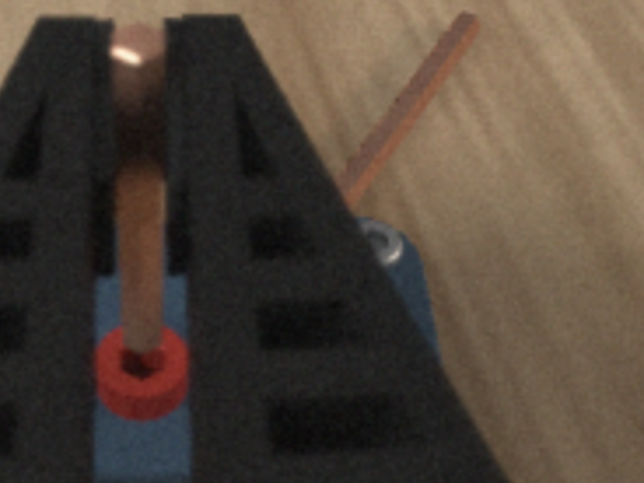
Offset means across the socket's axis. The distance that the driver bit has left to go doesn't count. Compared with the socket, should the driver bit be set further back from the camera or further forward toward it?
Further back

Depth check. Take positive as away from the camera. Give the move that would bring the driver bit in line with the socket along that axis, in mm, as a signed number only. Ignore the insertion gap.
+2.8
